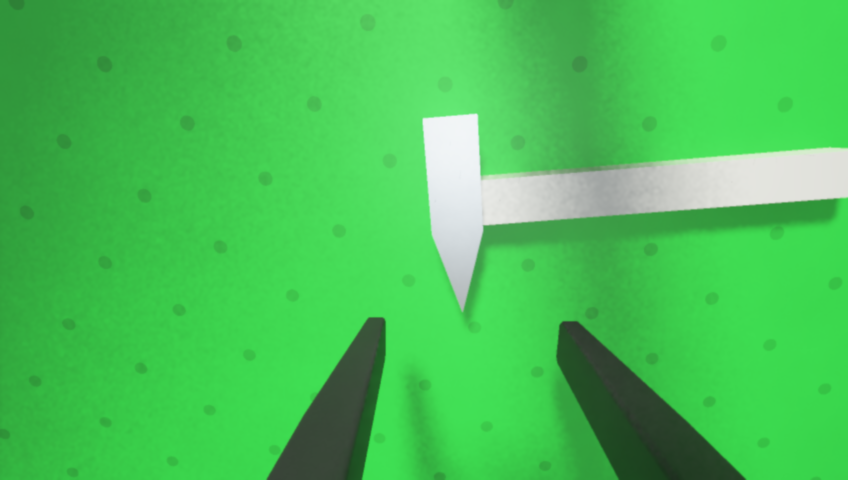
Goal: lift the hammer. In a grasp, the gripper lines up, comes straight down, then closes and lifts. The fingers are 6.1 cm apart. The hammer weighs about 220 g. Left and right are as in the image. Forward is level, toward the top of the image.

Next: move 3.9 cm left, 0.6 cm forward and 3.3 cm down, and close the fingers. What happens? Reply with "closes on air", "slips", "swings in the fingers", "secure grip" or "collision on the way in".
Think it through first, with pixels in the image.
Open fingertips: (302, 286) and (445, 289)
Their height above the table: 1.3 cm
Way in: a finger hits the hammer at (456, 297).
Answer: collision on the way in
